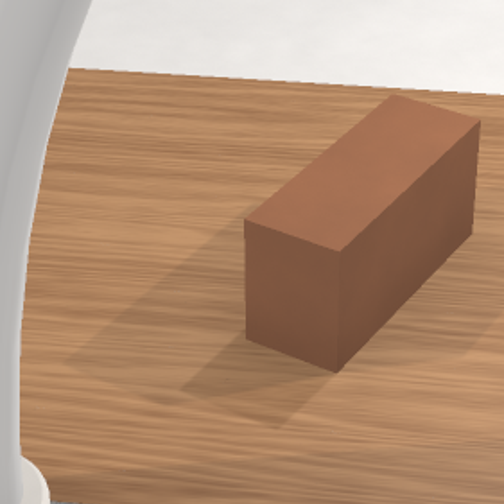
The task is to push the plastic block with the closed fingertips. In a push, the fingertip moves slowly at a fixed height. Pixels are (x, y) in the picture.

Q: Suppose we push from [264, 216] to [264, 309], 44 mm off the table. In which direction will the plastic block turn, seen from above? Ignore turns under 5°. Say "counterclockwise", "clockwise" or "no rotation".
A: counterclockwise
